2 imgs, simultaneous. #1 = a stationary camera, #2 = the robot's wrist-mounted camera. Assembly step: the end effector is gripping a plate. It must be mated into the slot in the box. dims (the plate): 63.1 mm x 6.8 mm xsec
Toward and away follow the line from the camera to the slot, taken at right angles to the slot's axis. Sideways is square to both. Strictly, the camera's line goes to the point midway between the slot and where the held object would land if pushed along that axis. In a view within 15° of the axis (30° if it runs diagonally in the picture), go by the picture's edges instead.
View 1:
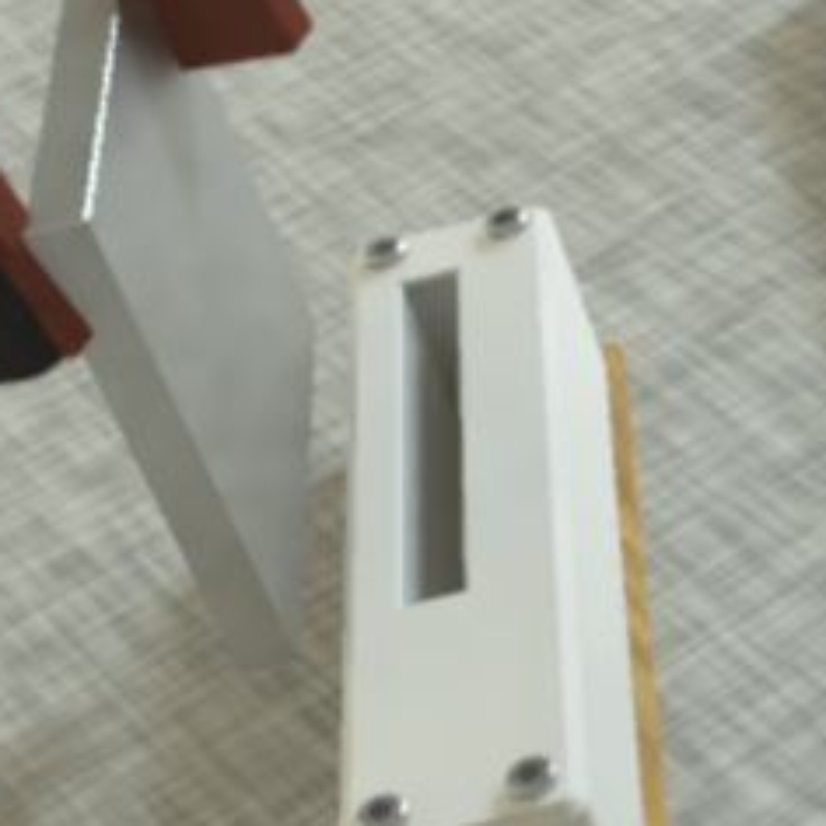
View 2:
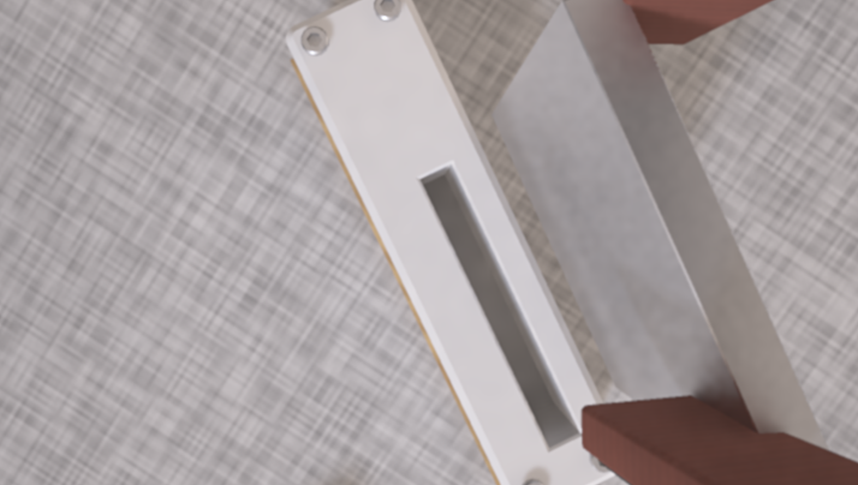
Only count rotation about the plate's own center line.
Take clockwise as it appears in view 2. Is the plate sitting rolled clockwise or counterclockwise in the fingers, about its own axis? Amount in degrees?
counterclockwise, 23°
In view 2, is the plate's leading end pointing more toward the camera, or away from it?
away
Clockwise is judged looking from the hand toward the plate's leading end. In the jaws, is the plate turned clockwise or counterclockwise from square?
counterclockwise
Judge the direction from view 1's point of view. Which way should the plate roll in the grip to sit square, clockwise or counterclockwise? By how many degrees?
clockwise, 23°
